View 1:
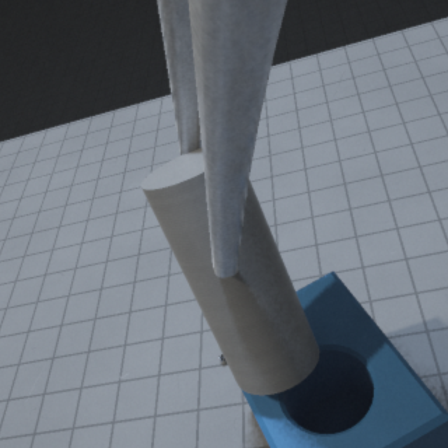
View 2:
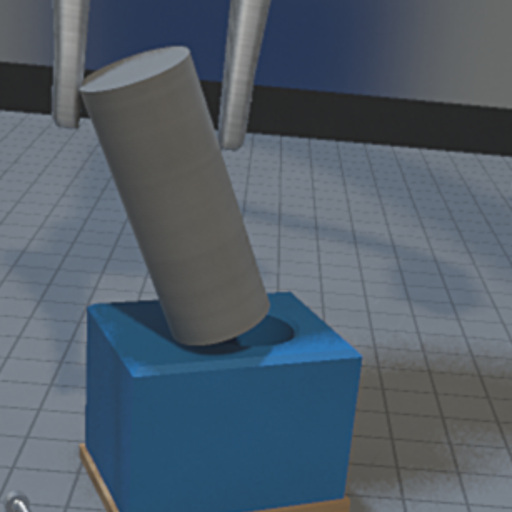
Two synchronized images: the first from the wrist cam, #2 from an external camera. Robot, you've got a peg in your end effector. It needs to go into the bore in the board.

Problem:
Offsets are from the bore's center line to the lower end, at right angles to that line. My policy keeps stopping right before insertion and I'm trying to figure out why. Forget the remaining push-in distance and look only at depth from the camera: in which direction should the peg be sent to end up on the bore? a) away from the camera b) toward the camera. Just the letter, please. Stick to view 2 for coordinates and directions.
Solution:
a

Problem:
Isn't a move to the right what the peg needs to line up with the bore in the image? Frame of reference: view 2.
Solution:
Yes

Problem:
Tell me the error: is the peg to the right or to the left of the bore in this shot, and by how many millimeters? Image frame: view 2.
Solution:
To the left, 6.0 millimeters

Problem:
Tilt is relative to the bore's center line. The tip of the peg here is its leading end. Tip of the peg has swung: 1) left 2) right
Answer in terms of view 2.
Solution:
2

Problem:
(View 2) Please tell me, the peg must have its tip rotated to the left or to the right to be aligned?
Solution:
To the left.

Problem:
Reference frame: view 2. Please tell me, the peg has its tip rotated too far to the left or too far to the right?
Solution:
Too far to the right.

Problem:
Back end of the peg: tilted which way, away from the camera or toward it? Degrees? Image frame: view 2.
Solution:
Toward the camera, 6°

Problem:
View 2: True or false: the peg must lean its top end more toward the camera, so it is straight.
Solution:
False
